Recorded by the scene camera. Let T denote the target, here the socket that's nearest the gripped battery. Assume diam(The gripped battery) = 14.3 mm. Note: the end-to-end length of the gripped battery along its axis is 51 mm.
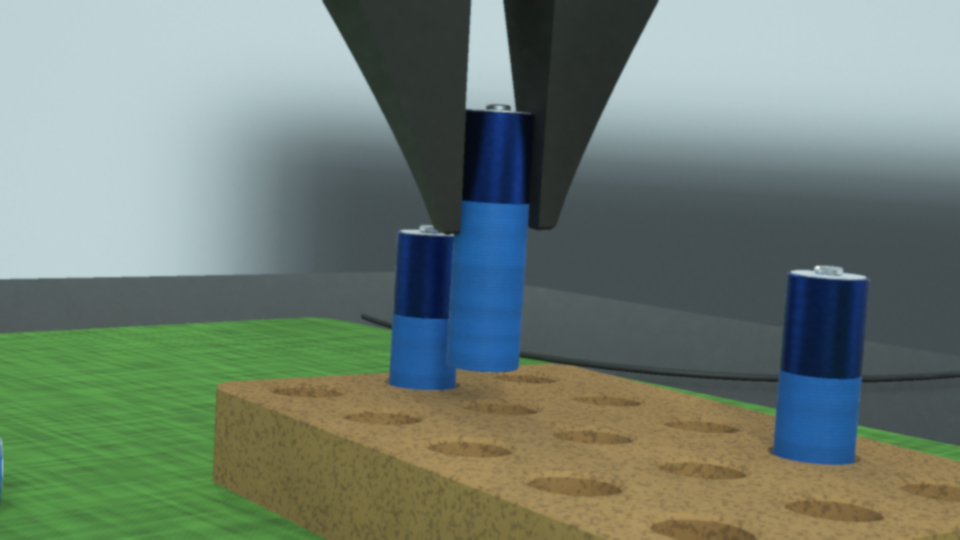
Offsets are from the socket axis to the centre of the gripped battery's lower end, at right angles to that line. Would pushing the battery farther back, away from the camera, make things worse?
No

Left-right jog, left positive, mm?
-4 mm

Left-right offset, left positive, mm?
4 mm

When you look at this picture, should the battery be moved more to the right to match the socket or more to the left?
right
